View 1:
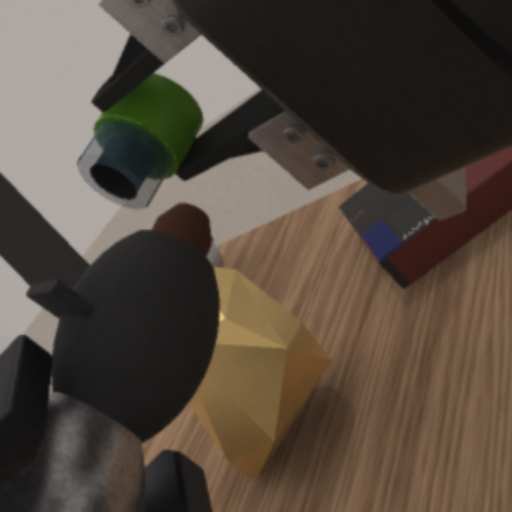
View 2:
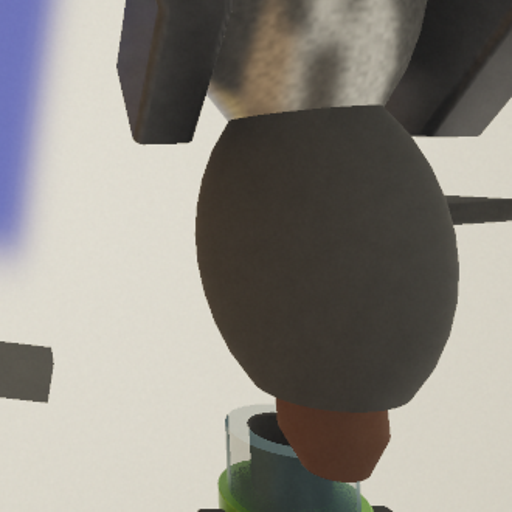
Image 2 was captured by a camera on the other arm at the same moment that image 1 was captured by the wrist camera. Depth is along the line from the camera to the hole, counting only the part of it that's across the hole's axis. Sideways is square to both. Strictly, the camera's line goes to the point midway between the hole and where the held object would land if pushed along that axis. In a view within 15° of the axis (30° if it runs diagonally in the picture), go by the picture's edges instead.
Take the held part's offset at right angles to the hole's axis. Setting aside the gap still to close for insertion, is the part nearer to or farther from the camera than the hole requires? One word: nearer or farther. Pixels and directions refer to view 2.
nearer
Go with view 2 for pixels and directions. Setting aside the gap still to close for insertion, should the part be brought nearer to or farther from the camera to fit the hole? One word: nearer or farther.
farther
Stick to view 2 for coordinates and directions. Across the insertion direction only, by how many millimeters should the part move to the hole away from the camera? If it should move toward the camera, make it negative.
+27.7 mm
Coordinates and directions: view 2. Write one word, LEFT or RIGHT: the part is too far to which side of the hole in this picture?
RIGHT
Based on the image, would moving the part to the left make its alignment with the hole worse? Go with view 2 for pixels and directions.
No
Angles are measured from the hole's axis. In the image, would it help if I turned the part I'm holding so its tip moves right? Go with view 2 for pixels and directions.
No
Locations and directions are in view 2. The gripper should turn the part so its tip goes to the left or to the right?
So the tip goes to the left.
